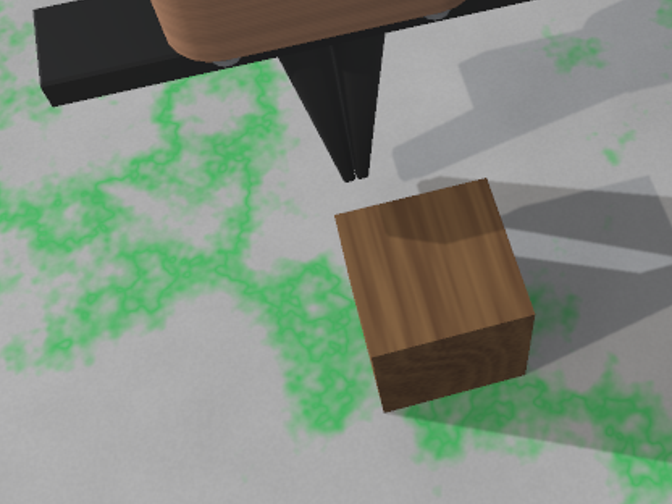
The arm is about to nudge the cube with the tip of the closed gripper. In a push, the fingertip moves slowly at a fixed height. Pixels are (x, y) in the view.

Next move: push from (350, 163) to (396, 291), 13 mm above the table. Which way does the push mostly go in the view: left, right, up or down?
down

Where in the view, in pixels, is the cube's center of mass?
(433, 298)

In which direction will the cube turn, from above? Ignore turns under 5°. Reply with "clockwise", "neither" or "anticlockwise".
anticlockwise
